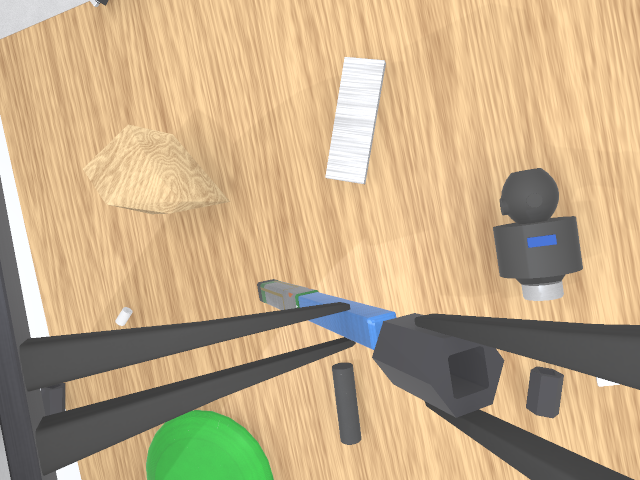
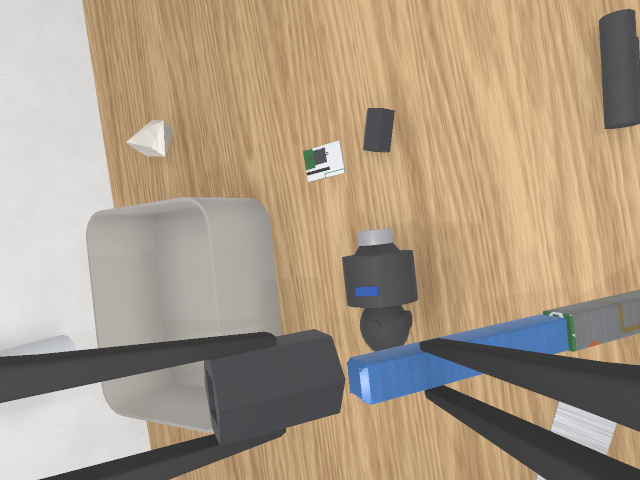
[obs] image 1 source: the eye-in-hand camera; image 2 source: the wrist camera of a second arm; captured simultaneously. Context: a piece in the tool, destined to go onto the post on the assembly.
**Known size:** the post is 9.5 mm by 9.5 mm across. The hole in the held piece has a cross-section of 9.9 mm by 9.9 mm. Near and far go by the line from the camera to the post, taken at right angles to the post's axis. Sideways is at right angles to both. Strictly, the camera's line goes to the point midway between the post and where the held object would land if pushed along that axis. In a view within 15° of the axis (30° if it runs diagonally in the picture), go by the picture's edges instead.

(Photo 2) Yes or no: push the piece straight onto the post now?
No. Shift the piece 0.0043 m down in the image. Then push it straight on.
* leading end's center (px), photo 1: [403, 348]
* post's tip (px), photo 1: [386, 331]
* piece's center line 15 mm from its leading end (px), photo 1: [435, 359]
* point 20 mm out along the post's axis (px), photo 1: [425, 345]
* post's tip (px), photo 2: [354, 381]
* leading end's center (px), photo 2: [327, 368]
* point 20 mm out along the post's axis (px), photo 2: [274, 401]
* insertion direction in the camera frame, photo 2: [0.92, -0.10, 0.38]
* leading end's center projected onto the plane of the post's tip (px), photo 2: [350, 363]
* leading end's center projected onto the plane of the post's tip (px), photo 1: [392, 343]
